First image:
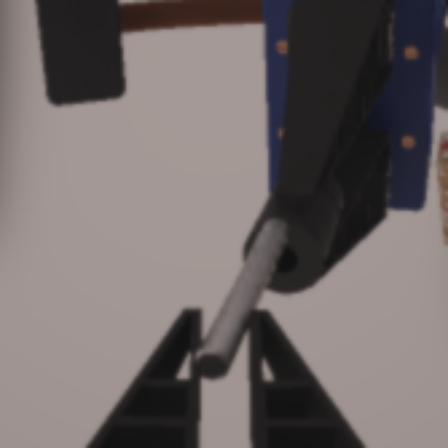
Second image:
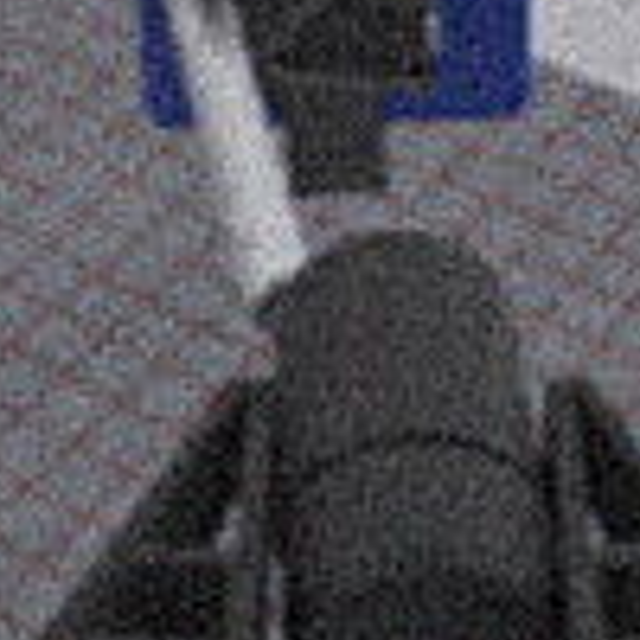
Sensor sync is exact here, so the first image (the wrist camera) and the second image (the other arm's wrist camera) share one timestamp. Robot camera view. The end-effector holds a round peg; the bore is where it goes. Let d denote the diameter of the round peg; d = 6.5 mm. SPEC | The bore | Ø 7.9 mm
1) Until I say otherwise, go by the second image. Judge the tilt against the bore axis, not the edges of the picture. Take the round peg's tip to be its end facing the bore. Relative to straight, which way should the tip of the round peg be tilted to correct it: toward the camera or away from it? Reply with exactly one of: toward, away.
away
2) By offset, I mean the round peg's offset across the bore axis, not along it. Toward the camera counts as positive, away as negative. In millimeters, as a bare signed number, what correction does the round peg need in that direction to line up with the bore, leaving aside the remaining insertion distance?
-1
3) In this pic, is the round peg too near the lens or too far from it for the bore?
Too near
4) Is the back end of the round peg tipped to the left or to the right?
left
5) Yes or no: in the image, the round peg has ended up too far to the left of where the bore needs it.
Yes
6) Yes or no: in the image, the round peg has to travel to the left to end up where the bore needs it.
No
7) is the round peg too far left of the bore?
yes
